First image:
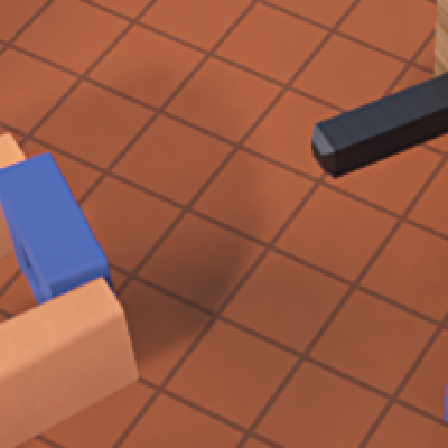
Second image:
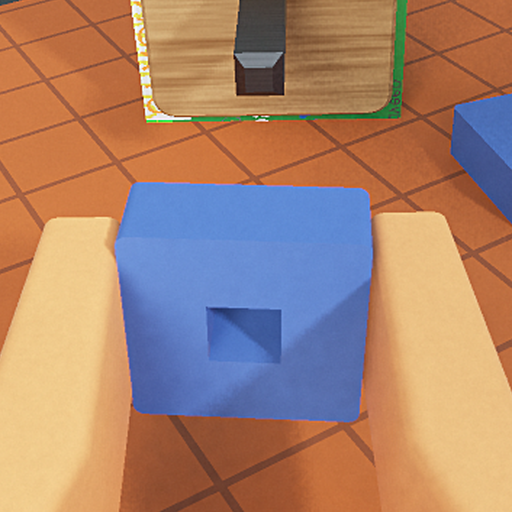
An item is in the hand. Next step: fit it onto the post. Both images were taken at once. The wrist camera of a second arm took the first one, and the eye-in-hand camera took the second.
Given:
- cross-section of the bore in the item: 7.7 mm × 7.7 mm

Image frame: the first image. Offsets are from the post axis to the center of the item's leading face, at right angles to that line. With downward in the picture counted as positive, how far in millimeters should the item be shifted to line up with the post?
-0.9 mm

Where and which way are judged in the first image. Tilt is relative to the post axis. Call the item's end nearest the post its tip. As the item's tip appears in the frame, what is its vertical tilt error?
Tip tilted down
